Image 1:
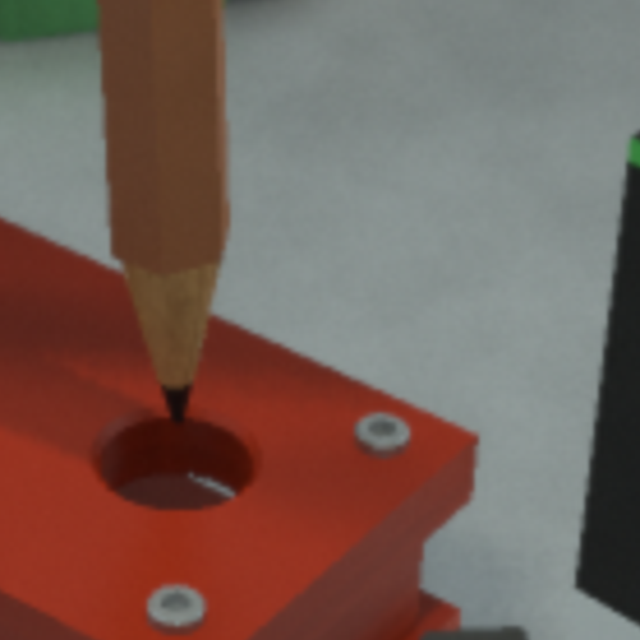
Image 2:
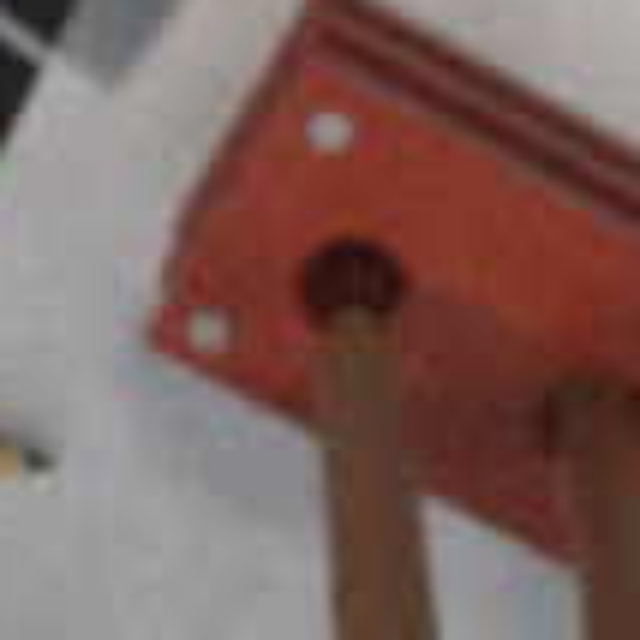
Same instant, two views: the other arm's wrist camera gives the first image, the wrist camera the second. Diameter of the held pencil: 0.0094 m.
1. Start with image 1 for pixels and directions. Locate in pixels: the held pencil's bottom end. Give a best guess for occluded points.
(177, 420)
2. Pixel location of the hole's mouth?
(176, 456)
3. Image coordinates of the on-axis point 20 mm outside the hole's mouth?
(184, 238)
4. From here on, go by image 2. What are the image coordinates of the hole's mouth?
(351, 291)
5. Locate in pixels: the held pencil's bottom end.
(350, 303)
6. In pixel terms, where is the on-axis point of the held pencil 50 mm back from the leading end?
(373, 528)
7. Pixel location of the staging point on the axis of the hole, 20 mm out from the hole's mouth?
(347, 367)
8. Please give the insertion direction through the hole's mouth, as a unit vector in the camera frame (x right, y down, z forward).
[-0.03, -0.29, 0.96]
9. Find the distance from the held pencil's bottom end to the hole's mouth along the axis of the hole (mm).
3.5 mm
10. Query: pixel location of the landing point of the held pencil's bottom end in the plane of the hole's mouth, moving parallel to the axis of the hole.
(351, 290)
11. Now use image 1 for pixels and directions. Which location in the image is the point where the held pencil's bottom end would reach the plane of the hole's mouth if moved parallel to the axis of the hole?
(176, 457)
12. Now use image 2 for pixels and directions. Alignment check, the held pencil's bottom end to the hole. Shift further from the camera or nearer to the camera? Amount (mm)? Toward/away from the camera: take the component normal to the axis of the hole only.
0.0 mm
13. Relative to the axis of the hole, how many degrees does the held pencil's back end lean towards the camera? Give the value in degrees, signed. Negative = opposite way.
0
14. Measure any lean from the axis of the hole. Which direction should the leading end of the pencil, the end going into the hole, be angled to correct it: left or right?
right
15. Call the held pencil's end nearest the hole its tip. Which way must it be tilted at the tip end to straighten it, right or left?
right
